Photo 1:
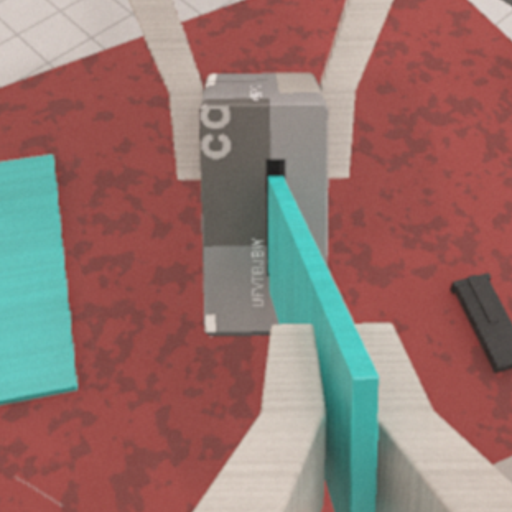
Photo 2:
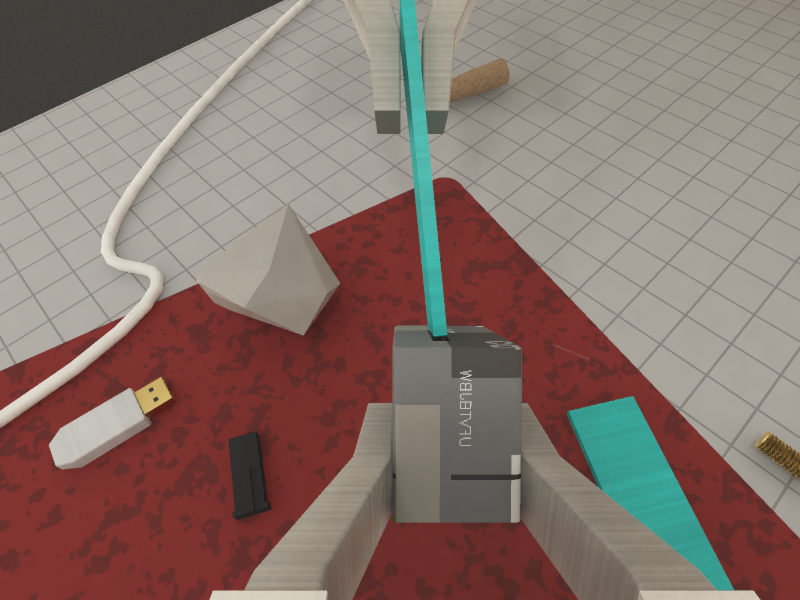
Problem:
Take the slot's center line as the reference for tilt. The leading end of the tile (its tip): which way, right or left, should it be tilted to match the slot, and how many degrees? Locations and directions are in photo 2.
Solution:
Left, 6°
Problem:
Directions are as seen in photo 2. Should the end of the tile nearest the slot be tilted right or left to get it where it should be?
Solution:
left
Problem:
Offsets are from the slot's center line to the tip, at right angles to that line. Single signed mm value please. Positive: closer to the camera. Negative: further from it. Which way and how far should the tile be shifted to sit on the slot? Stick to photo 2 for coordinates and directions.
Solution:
3.4
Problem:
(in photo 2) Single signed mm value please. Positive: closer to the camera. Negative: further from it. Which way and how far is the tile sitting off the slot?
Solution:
-3.4
